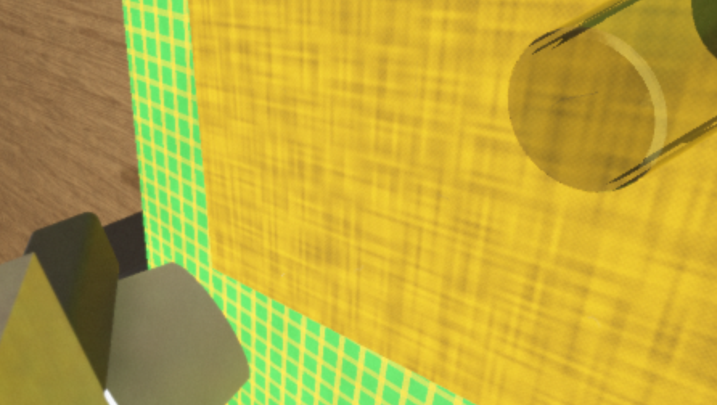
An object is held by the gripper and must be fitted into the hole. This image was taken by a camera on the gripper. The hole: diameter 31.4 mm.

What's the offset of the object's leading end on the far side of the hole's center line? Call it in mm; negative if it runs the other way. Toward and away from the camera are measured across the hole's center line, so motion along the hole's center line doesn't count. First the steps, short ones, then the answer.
Leading end at [206, 322], hole at [577, 114]
Gap along the axis ≈ 89.0 mm
Pushed straight in, it lands at [573, 113]
Its miss has a component of 3.6 px to the far side
Scale that way ≈ 4.21 px/mm
Offset = 3.6 / 4.21 = 0.9 mm
So: +0.9

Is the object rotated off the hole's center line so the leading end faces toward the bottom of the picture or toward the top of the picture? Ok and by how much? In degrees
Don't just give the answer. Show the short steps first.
Leading end at [206, 322]
20 mm back along its center line: [115, 382]
If it were straight, that would be at [111, 376]
The difference has a component of 7.4 px toward the bottom of the picture
At about 5.62 px/mm, that's 7.4 / 5.62 = 1.3 mm
Its rear end leans asin(1.3 / 20) = 4° that way, so its leading end points toward the top of the picture
So: 4° up

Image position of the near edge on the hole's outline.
[642, 77]
